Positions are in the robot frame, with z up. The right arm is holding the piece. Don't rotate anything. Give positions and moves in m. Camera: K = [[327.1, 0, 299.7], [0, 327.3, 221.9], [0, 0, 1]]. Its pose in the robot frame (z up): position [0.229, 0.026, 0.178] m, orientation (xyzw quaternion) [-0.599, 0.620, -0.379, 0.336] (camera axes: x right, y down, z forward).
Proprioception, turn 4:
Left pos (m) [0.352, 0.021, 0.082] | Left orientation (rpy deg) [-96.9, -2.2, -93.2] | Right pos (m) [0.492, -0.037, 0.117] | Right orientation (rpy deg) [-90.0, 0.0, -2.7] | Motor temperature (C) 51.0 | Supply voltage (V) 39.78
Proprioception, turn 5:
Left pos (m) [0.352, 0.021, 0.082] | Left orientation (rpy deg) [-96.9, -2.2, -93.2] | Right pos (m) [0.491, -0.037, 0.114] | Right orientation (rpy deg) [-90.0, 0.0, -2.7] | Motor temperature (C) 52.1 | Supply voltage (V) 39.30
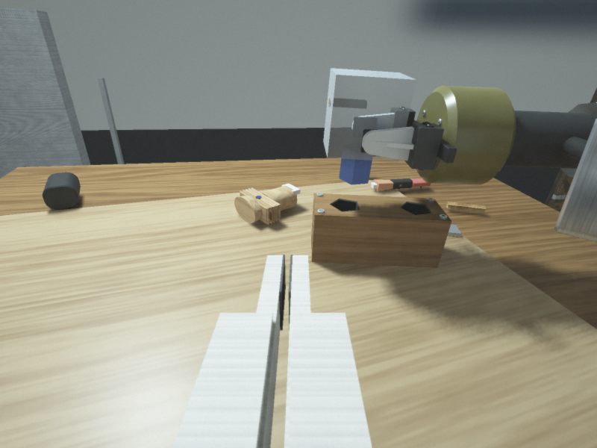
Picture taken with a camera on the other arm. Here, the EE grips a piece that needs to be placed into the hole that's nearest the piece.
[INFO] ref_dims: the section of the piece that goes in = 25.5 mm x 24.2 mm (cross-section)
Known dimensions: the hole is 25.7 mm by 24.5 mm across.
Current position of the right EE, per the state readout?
[0.491, -0.037, 0.114]
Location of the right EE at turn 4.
[0.492, -0.037, 0.117]
